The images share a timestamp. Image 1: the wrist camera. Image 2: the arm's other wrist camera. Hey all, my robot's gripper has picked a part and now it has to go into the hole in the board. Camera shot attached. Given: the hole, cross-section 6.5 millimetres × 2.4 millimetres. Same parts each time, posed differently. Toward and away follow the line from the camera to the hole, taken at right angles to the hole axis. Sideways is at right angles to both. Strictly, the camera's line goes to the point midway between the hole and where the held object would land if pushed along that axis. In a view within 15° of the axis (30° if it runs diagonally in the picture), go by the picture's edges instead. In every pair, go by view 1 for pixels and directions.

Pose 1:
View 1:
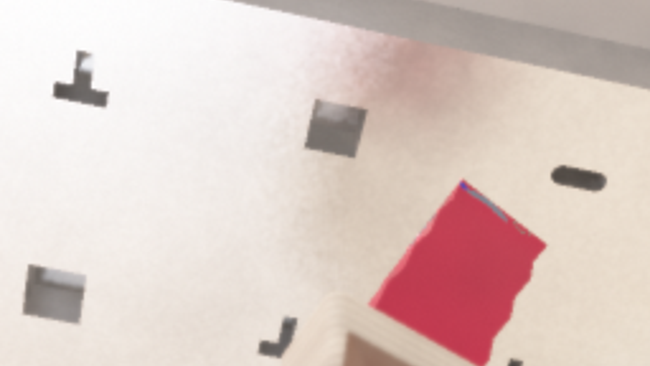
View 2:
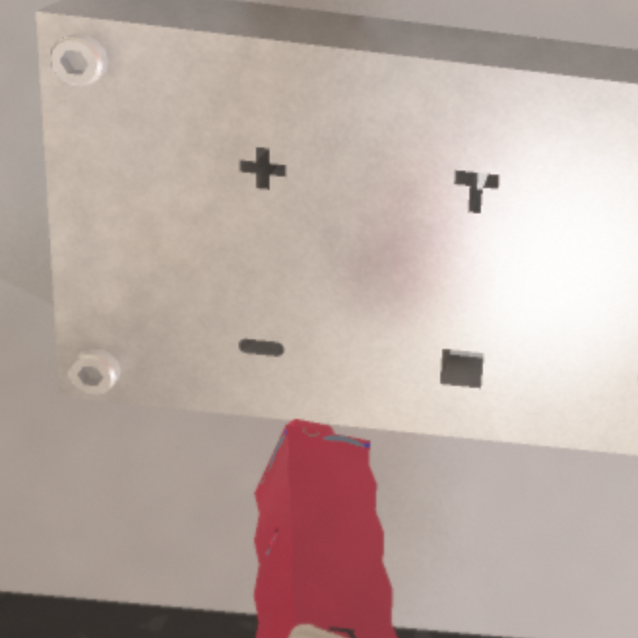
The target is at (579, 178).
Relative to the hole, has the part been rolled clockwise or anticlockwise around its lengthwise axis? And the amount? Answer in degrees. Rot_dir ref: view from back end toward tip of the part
clockwise, 20.2 deg
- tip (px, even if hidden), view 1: (493, 218)
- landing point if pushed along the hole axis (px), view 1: (478, 156)

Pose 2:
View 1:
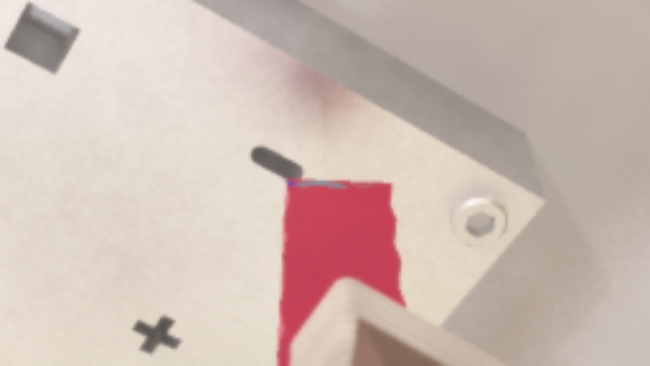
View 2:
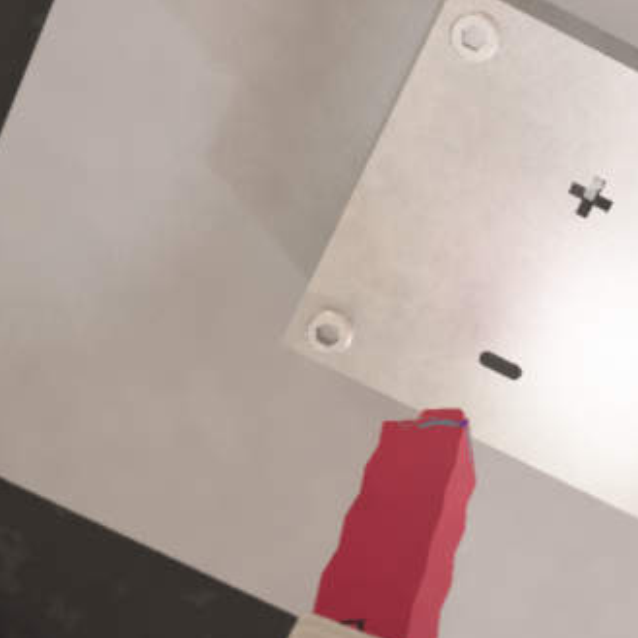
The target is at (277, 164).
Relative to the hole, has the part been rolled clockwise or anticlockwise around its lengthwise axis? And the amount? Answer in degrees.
anticlockwise, 30.1 deg
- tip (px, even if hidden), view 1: (335, 193)
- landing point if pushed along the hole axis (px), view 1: (332, 148)

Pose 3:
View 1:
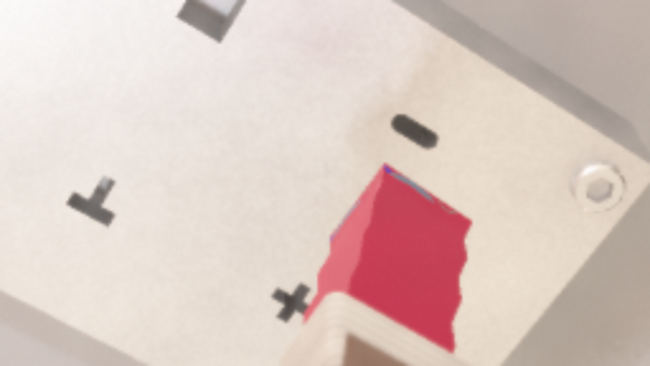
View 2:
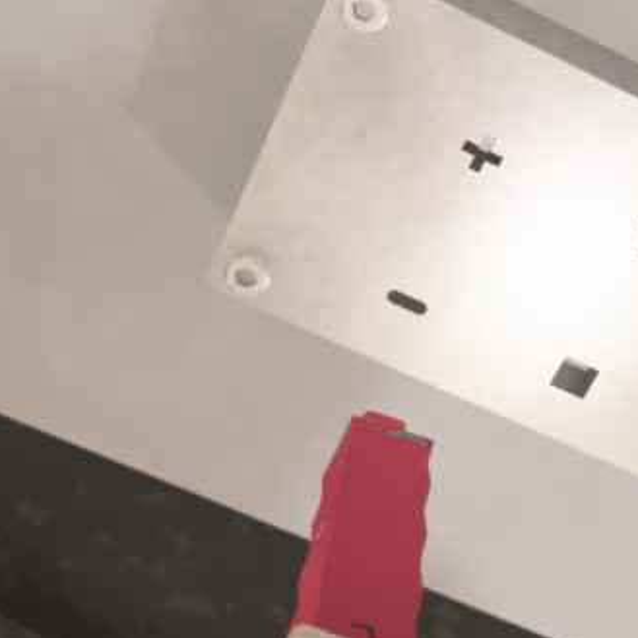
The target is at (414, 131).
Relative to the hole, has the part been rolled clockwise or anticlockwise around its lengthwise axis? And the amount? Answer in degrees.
0.0 deg
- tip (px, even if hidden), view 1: (408, 197)
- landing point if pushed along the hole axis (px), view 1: (391, 108)

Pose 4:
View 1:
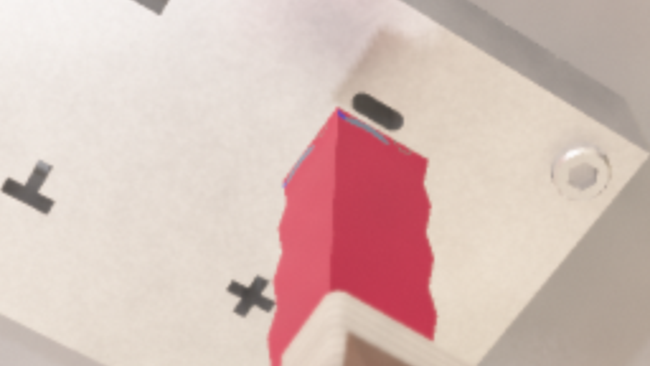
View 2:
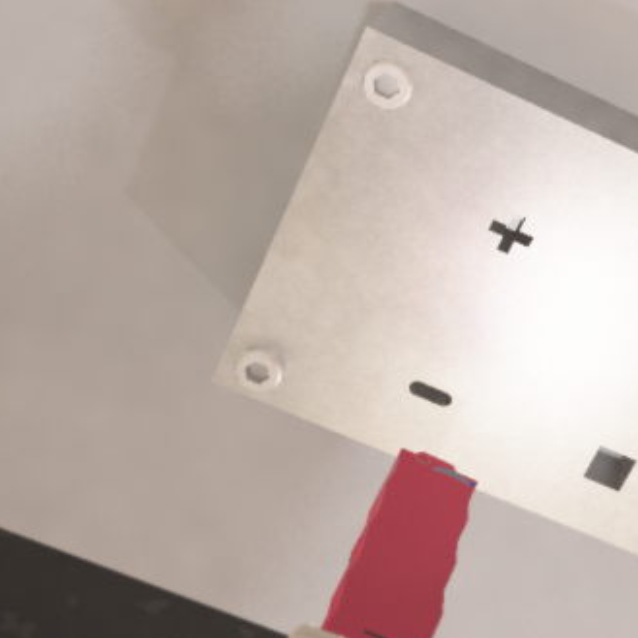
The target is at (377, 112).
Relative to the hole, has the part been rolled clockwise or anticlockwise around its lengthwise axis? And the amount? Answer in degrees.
clockwise, 0.8 deg
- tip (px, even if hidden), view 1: (356, 130)
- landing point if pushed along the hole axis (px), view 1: (354, 84)
